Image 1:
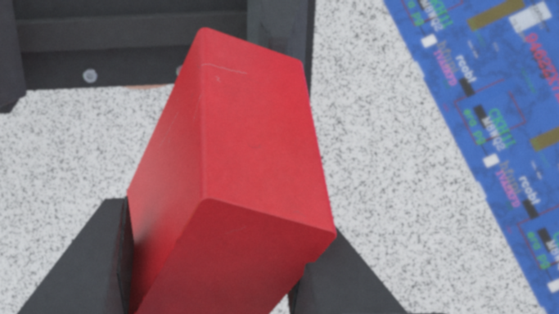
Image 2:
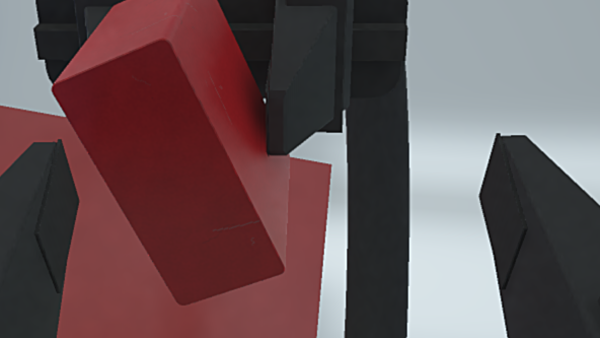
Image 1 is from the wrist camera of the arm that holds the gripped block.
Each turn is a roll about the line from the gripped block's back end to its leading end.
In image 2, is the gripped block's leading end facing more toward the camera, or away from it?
toward

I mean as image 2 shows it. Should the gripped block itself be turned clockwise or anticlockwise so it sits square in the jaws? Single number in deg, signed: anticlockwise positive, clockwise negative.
-23

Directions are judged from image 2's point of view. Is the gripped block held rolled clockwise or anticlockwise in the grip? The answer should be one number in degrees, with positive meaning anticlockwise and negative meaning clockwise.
23
